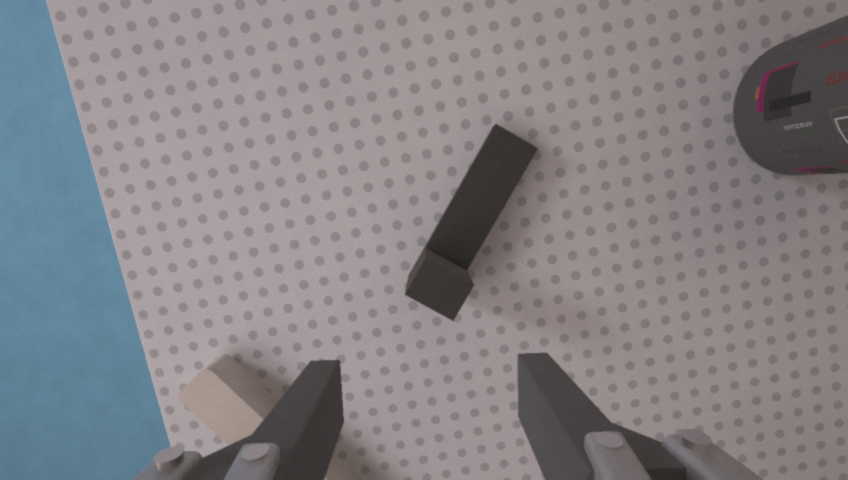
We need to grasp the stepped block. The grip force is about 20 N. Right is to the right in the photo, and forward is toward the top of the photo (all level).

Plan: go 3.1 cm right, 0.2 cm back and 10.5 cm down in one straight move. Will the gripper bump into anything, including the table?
Yes.
